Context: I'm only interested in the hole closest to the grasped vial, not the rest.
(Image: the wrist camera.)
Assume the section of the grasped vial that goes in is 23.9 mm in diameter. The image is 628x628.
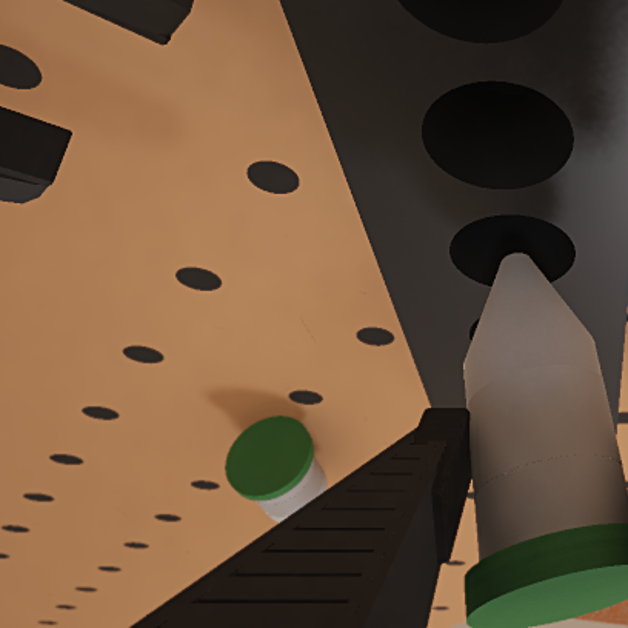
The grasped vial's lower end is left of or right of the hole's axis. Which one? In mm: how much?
Right, 1 mm
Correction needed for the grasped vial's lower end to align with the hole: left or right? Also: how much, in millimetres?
Left, 1 mm
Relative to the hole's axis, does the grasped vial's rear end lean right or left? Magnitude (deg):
Right, 10°
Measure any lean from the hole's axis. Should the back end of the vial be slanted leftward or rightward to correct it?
It should be slanted leftward.
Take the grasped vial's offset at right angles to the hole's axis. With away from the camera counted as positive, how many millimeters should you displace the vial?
-2 mm
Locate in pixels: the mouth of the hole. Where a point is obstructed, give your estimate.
[513, 254]
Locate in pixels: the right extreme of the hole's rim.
[575, 257]
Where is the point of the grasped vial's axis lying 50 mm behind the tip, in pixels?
[555, 524]
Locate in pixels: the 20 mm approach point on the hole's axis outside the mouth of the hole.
[507, 344]
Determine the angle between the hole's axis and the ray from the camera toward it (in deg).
54°
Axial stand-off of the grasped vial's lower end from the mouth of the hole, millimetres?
1 mm
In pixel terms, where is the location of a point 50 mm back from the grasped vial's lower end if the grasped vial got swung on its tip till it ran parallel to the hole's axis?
[498, 531]
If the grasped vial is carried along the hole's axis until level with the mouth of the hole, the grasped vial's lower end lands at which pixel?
[516, 259]
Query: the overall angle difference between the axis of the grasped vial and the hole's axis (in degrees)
10°
